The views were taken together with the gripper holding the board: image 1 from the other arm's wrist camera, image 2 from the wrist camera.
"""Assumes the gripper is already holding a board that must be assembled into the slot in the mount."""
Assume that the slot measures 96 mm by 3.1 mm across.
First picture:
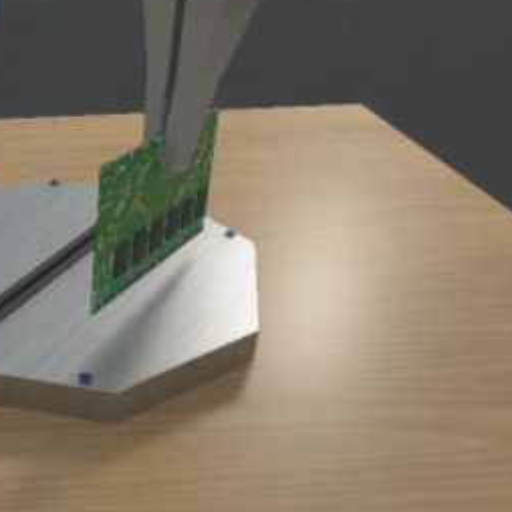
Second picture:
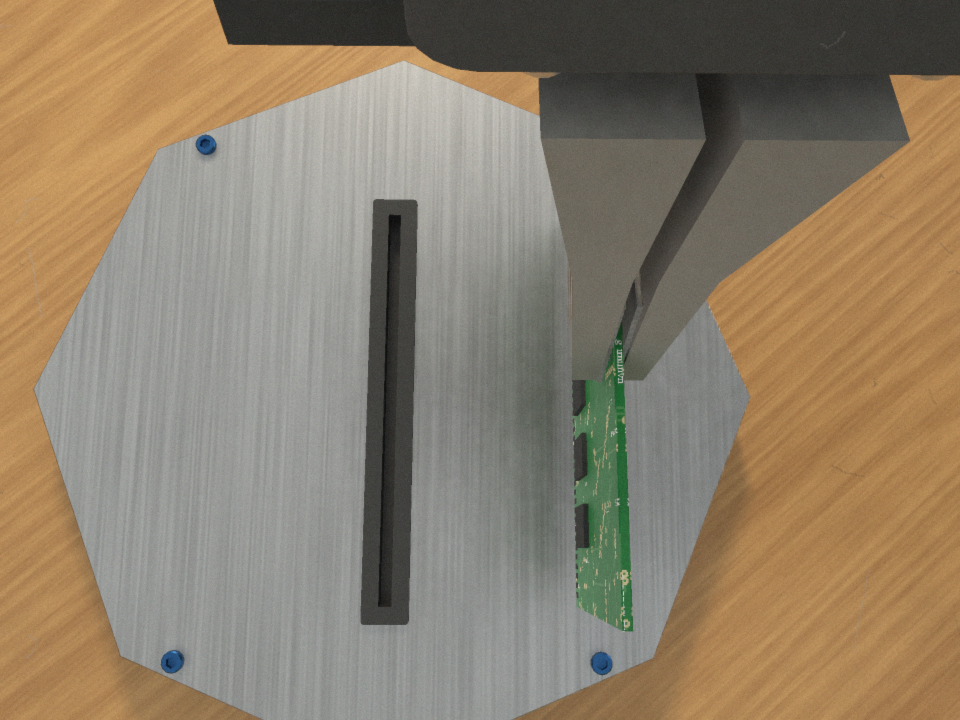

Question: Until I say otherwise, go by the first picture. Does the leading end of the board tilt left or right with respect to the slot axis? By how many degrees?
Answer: left, 1°
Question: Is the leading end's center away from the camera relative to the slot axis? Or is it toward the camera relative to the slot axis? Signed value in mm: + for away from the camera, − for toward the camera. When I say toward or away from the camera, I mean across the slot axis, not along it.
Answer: -20
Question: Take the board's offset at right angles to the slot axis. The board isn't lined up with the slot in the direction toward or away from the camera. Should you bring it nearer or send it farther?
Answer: Farther
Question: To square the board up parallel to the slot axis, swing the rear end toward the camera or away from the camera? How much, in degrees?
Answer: toward, 5°
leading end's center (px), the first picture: (152, 268)
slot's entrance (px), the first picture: (61, 260)
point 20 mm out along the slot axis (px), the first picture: (61, 221)
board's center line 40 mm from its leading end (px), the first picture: (162, 176)
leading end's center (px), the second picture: (575, 393)
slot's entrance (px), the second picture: (389, 403)
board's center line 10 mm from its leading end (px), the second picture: (580, 384)
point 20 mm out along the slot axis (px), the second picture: (381, 394)
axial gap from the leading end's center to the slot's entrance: 11 mm
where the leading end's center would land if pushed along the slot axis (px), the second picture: (569, 398)
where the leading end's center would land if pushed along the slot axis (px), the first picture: (151, 290)
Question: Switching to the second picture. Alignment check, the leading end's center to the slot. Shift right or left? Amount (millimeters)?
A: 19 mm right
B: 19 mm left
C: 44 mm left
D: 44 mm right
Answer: C
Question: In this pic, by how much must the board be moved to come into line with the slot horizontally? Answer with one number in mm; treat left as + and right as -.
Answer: +44 mm
